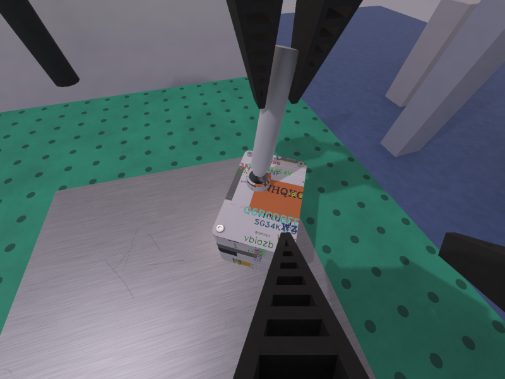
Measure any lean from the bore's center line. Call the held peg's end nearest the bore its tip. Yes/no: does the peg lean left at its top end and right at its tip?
no
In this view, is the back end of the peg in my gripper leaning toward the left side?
No
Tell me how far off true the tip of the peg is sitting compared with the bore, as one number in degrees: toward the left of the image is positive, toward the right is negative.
6.6°
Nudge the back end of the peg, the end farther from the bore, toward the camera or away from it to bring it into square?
Toward the camera
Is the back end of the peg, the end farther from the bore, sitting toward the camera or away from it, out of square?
Away from it
